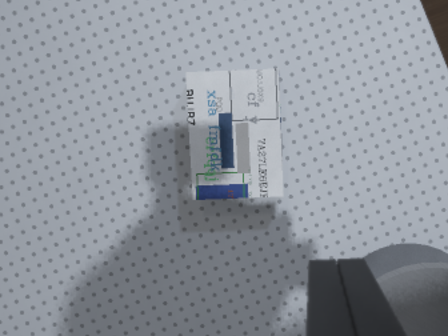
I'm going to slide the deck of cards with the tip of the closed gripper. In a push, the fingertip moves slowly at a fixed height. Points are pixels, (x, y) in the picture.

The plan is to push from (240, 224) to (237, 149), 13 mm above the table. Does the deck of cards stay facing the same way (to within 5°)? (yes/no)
yes
